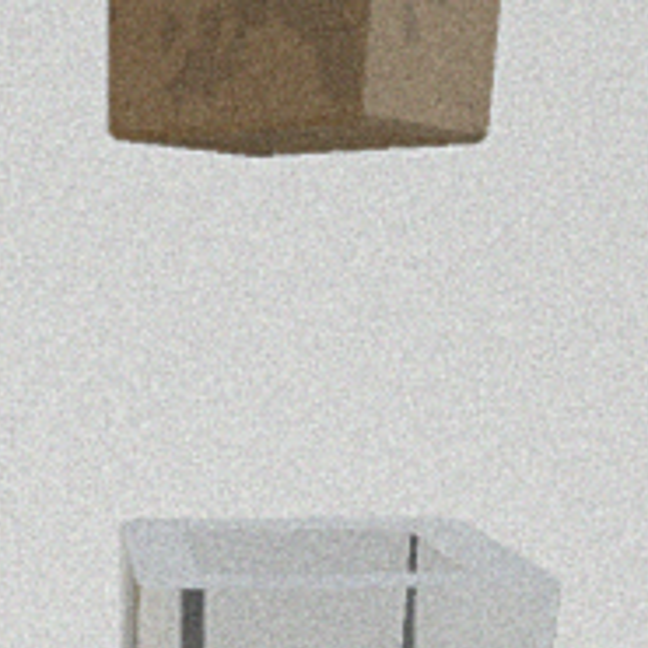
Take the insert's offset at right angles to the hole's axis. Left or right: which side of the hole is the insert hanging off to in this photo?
left
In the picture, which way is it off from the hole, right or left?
left
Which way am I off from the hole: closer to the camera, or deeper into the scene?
Closer to the camera.
